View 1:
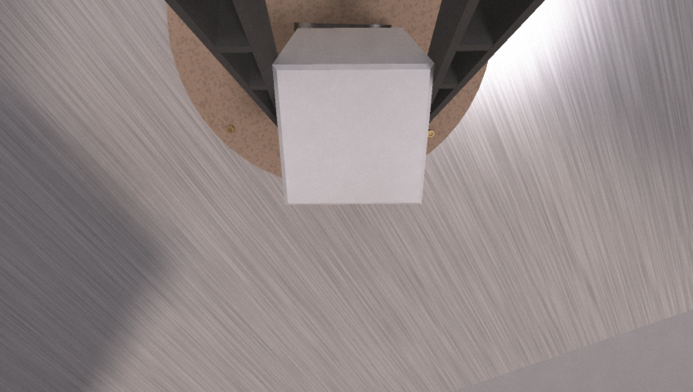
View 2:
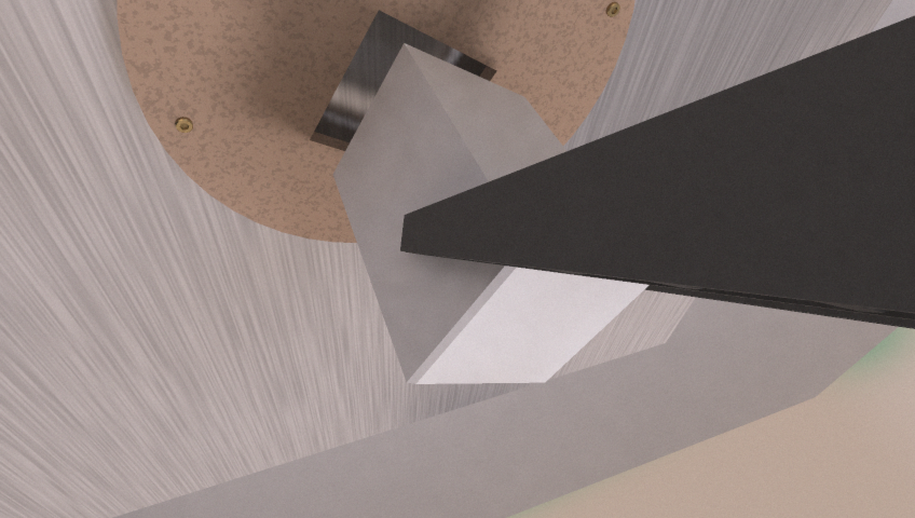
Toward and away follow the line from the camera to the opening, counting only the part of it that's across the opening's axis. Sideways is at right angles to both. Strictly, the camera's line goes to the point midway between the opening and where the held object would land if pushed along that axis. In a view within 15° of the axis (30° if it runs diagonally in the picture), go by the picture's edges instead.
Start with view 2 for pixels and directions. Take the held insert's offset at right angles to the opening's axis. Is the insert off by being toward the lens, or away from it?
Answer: Away from the lens, 2.8 mm.

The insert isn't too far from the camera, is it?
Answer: Yes, it is.

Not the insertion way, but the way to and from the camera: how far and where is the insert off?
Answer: 2.8 mm too far from the camera

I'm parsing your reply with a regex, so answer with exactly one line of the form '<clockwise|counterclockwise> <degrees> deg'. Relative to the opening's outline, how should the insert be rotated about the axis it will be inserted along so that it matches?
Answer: clockwise 2 deg

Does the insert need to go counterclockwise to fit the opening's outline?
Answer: No

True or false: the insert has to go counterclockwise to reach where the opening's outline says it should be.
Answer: False.

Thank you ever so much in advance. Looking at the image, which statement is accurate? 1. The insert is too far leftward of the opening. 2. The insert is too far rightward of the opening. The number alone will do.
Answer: 2

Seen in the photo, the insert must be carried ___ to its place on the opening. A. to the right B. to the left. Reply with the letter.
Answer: B

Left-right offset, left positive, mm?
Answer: -2.2 mm
